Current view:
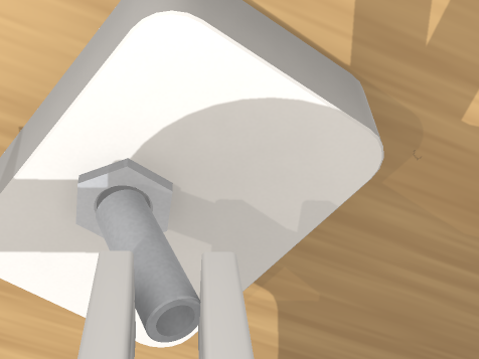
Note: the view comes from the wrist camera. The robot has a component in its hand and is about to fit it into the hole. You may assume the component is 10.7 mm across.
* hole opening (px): [123, 207]
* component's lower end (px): [121, 211]
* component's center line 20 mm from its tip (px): [154, 277]
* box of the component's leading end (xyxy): [95, 189, 146, 231]
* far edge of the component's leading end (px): [120, 231]
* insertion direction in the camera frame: [0.00, -0.57, 0.82]
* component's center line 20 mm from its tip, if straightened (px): [114, 286]
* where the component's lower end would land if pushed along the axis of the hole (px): [122, 194]
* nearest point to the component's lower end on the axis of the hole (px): [122, 224]
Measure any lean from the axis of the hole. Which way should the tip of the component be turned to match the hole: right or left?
Right
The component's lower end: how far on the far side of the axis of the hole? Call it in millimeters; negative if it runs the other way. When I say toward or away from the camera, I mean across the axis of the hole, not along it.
-4
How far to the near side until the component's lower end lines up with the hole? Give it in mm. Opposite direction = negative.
-4
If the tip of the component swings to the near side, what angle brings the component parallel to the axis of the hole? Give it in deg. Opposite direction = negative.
4
